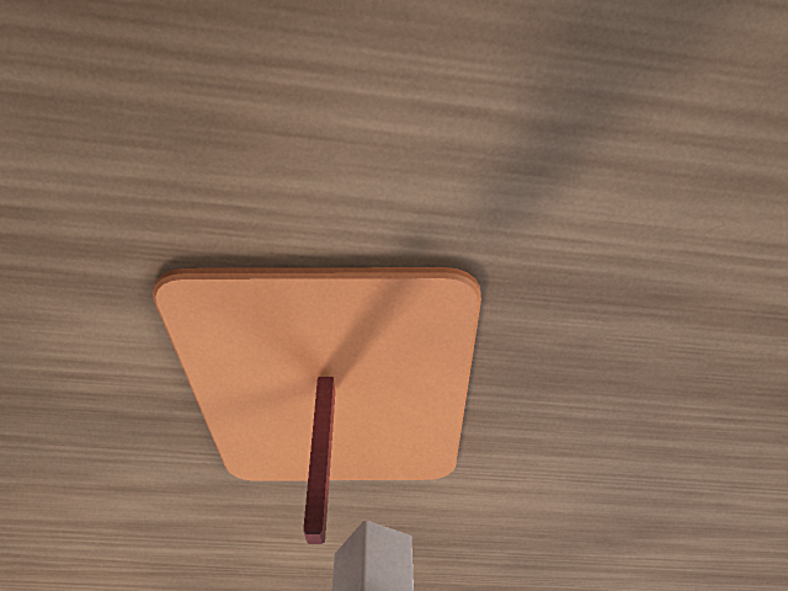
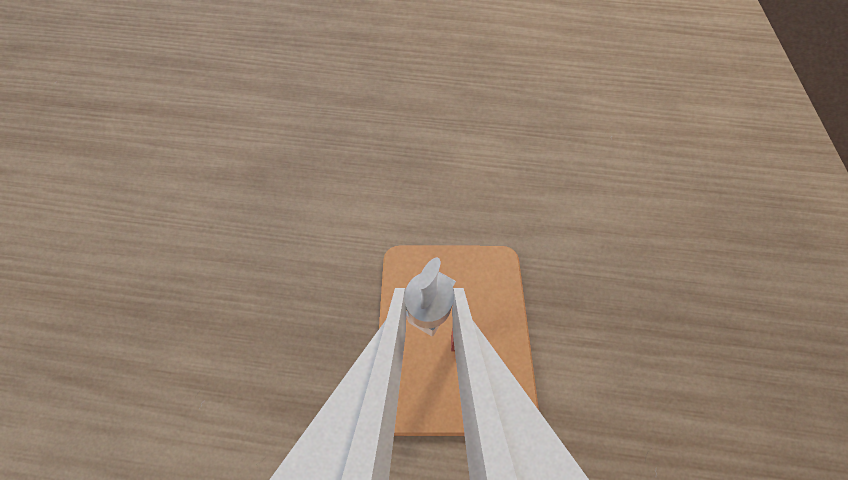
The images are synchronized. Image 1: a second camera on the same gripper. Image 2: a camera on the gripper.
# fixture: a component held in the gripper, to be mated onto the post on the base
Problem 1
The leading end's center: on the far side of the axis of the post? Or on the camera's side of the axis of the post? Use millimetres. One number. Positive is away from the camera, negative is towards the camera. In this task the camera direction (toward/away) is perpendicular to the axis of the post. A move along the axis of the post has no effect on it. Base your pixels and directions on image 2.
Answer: -3.2
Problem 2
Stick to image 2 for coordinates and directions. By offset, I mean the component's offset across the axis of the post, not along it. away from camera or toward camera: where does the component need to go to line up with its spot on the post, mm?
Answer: away from camera, 3.2 mm
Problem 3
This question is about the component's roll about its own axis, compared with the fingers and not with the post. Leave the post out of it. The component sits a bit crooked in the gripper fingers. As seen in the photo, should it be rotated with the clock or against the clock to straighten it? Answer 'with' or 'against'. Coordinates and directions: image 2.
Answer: against
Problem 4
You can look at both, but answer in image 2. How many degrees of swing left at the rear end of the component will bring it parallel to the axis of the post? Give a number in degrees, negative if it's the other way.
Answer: +1
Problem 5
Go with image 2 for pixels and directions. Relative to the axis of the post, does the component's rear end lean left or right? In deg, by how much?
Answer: 1° right
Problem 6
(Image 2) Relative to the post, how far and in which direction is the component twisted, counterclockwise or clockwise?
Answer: It's twisted 30° clockwise.
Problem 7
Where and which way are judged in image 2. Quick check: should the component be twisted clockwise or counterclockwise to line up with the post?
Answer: counterclockwise
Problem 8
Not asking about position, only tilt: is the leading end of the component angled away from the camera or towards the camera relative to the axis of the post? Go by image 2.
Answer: away
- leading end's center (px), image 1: (372, 544)
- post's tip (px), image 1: (314, 539)
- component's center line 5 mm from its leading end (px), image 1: (372, 569)
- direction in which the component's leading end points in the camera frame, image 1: [-0.02, -0.57, 0.82]
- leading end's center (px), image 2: (429, 313)
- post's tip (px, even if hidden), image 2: (461, 310)
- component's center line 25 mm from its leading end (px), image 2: (429, 298)
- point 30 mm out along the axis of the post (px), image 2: (468, 267)
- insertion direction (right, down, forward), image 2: [-0.01, 0.54, 0.84]
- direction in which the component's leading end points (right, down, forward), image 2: [0.00, 0.33, 0.95]
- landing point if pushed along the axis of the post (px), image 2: (429, 315)
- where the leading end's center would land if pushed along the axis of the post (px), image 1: (372, 534)
